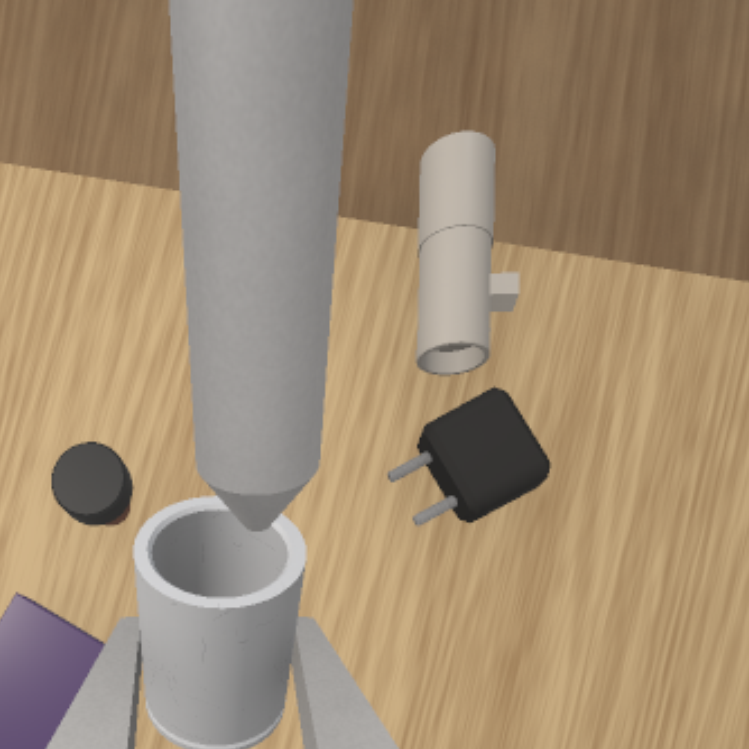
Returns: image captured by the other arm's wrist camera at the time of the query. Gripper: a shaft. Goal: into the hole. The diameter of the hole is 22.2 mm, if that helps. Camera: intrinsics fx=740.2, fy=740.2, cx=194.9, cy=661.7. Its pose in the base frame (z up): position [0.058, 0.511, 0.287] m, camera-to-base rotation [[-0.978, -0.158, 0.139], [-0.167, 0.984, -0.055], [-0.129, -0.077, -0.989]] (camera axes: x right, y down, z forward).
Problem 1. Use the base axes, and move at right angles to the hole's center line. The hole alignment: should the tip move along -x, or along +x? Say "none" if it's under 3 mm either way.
+x
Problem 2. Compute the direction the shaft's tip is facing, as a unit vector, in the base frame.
[-0.07, 0.65, -0.75]
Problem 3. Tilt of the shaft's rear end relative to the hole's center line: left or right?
left
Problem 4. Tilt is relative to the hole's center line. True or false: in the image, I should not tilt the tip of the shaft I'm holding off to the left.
False
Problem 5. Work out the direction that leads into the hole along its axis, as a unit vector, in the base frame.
[0.00, 0.61, -0.79]
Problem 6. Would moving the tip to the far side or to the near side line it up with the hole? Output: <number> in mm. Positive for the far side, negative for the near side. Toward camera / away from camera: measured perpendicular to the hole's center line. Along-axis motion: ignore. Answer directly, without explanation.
1.6
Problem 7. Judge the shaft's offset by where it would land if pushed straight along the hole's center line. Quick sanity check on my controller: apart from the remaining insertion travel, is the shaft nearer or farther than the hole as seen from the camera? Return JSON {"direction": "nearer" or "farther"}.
{"direction": "nearer"}
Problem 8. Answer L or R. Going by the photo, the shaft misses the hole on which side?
R
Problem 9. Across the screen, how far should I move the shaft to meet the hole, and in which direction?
5.7 mm to the left
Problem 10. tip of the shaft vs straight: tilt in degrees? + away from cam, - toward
-4°
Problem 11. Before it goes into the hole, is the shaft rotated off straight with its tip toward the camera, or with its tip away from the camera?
It's rotated with its tip toward the camera.
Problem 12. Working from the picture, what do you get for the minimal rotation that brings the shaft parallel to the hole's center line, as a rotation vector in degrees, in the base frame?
[-3, -3, -2]
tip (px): (257, 523)
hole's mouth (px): (219, 547)
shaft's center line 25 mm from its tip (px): (258, 362)
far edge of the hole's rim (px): (223, 506)
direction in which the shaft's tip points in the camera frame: [0.05, 0.71, 0.70]
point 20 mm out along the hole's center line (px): (223, 438)
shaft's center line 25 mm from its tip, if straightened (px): (269, 368)
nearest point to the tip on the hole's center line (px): (220, 515)
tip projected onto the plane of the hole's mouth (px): (254, 555)
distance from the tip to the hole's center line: 5.9 mm
